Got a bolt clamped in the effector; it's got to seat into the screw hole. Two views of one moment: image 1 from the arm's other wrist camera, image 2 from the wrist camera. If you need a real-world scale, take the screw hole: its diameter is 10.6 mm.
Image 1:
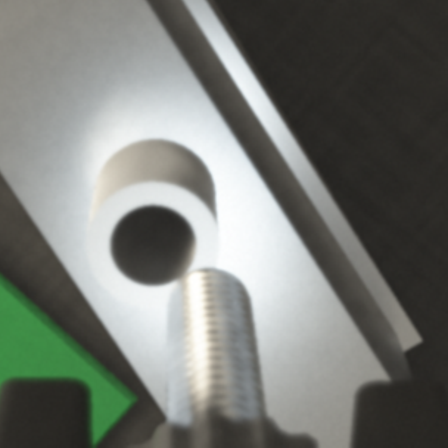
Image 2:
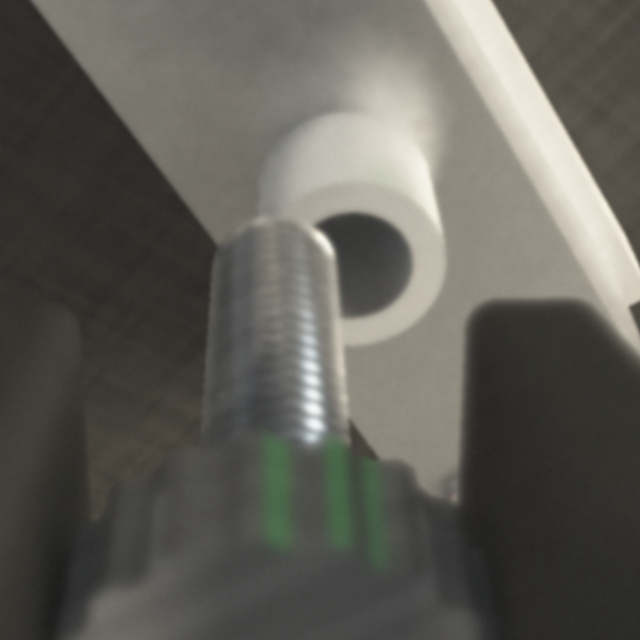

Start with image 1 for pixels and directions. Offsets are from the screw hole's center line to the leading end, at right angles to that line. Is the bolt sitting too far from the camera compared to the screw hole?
Yes
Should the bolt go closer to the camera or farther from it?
Closer
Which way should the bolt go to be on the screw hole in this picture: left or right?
left
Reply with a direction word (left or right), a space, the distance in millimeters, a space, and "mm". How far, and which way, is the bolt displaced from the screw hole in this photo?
right 6.5 mm
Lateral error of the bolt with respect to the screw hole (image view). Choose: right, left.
Right
